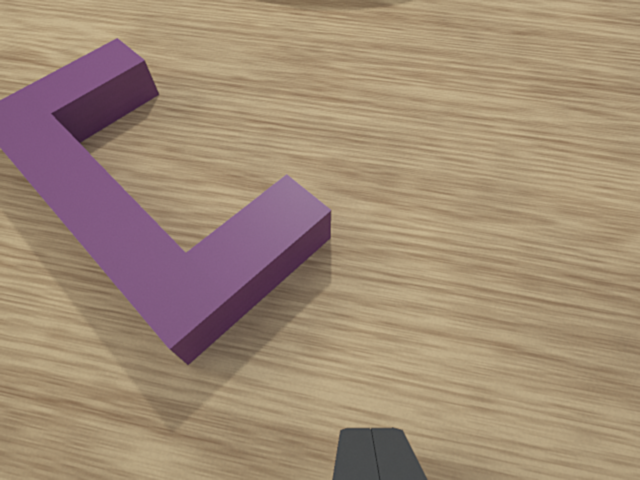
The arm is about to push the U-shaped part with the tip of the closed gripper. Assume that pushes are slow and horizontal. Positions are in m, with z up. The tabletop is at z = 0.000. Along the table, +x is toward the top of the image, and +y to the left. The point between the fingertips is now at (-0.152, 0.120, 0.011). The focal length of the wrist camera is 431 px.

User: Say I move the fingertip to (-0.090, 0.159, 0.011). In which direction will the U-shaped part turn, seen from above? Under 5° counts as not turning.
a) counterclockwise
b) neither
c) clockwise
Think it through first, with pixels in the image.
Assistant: The push goes from (370, 435) to (232, 215).
In the image, it goes mostly up.
The center of mass is at (127, 188). Projected to the push's height, it's at (123, 183).
The push's line passes right of the center of mass.
Pushing up, right of the center of mass, turns it counterclockwise.
Answer: a

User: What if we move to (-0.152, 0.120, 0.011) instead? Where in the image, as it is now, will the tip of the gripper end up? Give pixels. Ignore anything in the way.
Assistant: (370, 435)

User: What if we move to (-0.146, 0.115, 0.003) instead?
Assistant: (387, 410)
